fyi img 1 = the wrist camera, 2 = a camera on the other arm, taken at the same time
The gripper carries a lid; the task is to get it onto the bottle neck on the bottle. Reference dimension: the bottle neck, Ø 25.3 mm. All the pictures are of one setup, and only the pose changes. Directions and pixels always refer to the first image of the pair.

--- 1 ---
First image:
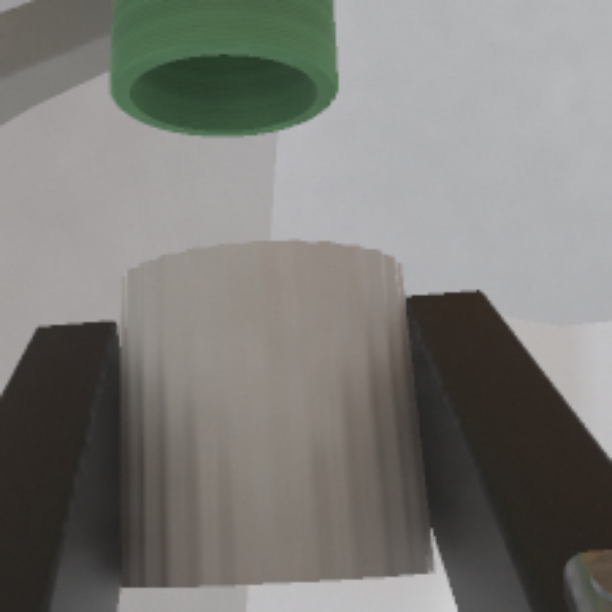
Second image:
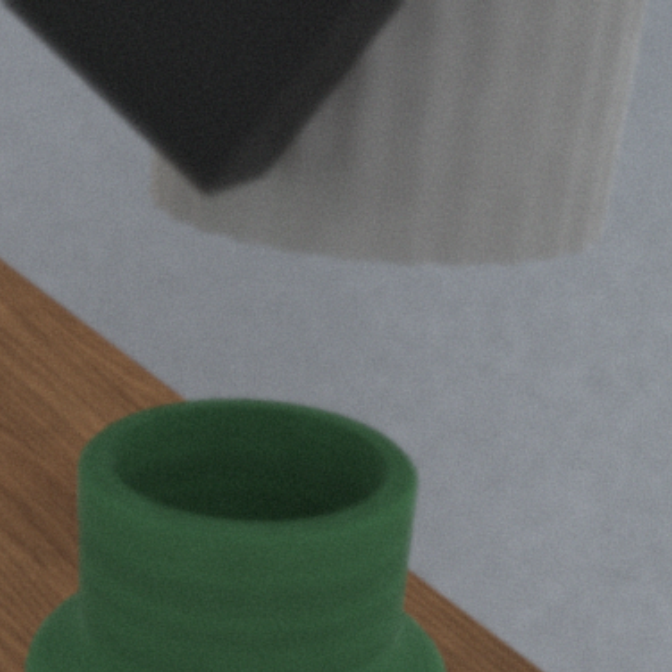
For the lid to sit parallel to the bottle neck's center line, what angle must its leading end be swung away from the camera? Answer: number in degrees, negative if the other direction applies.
1
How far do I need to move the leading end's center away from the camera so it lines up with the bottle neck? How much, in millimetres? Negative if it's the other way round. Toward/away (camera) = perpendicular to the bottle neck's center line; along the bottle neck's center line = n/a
-7
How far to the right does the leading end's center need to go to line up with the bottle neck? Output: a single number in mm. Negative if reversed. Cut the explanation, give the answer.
-4
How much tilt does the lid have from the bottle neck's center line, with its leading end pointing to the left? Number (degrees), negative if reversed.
2
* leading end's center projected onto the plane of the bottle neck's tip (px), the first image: [258, 118]

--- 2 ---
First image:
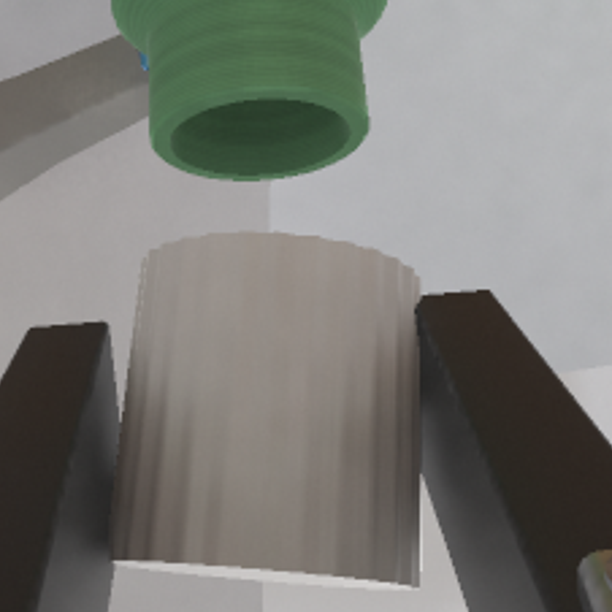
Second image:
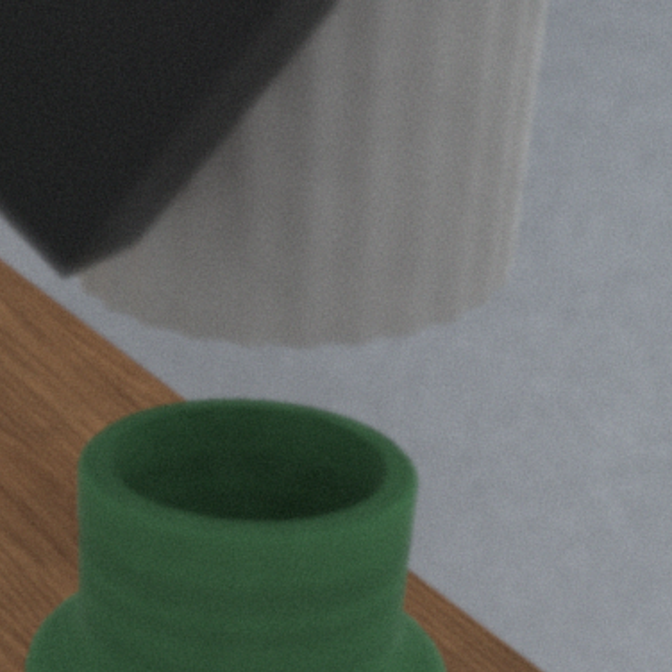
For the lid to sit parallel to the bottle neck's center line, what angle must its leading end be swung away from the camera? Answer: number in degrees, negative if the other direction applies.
1
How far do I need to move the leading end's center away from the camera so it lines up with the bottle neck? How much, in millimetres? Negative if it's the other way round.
-2
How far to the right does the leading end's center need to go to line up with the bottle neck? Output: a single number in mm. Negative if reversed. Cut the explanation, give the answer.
-1
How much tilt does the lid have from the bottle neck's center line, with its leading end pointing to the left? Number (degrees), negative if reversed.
-8
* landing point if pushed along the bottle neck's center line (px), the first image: [269, 145]
